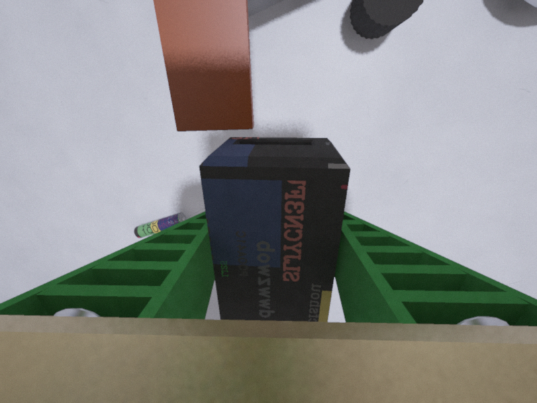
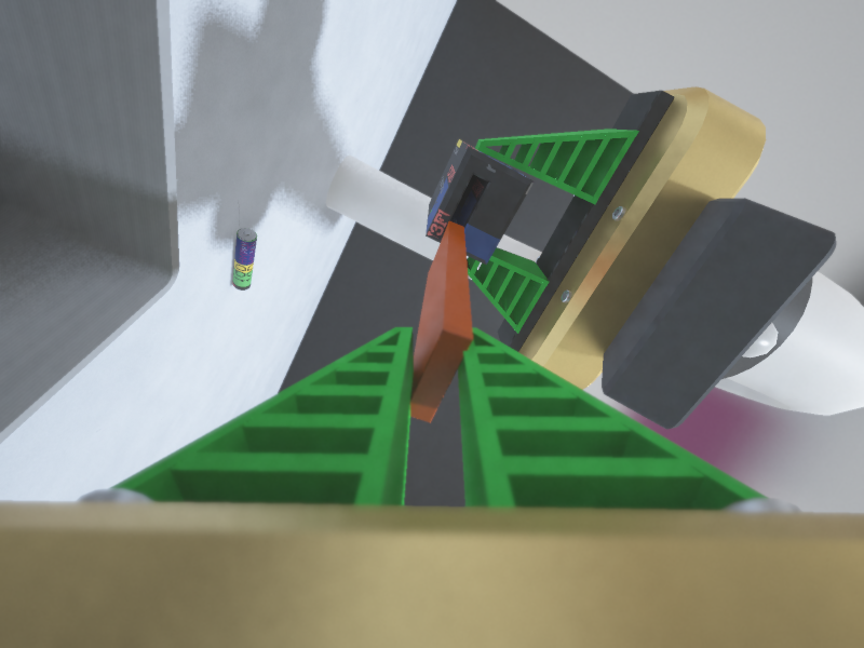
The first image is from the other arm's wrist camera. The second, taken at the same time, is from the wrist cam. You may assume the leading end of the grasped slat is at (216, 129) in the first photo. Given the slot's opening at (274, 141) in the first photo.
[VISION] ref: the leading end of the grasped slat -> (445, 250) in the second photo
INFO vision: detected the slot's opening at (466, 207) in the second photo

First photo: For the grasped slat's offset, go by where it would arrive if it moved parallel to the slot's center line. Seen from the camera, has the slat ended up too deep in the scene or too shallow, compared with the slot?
Too deep
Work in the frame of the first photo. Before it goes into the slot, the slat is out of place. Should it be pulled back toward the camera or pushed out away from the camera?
Pulled back
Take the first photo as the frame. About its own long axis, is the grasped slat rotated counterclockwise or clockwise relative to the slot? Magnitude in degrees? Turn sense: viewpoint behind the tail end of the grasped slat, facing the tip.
Counterclockwise, 5°
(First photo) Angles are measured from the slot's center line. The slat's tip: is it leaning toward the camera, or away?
toward
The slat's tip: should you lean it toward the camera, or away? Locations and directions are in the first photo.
away
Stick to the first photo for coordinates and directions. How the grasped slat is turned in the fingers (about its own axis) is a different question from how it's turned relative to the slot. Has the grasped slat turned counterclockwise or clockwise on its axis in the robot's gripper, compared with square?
Clockwise
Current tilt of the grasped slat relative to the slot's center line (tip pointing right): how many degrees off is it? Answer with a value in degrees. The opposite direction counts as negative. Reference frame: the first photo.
1
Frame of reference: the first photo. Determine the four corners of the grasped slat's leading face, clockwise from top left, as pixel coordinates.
(176, 131), (183, 129), (254, 126), (252, 129)
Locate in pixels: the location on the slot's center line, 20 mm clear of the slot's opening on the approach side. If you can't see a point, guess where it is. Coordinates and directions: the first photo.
(274, 54)
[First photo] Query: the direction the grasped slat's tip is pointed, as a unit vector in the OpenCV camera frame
[0.03, 0.92, 0.40]
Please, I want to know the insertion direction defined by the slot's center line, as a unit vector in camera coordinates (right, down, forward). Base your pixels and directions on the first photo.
[0.01, 0.90, 0.43]
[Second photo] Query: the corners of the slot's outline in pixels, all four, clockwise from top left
(473, 174), (488, 182), (460, 237), (445, 230)
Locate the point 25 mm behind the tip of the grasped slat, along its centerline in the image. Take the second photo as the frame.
(443, 277)
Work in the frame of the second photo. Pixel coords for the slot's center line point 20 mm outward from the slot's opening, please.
(471, 221)
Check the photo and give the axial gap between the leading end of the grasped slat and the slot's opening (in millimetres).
3 mm
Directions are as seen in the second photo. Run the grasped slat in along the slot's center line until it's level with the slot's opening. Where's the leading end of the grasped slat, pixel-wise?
(445, 247)
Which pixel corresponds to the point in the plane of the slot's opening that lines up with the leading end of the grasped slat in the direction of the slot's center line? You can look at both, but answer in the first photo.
(218, 141)
